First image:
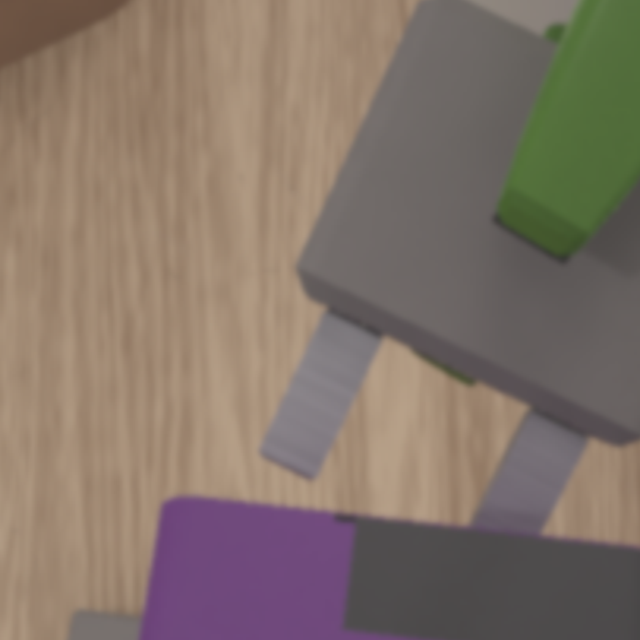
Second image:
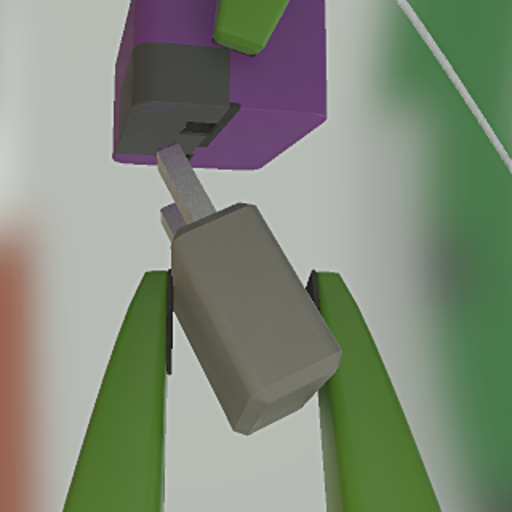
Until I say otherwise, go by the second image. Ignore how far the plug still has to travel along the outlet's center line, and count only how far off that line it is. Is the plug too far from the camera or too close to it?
Too close to the camera, by 1 mm.

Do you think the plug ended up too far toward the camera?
Yes

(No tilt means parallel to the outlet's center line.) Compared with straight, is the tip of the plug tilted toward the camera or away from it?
The tip is tilted 17° away from the camera.

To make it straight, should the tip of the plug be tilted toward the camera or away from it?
The tip should be tilted 17° toward the camera.

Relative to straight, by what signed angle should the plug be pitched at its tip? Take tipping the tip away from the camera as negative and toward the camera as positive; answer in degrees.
+17°

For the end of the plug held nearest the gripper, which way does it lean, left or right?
right

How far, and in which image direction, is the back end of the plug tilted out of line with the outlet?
26° to the right

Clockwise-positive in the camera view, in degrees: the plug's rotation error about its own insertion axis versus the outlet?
-7°

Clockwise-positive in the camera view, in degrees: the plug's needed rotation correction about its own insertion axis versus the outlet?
7°

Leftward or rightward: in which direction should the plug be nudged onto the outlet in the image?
Rightward
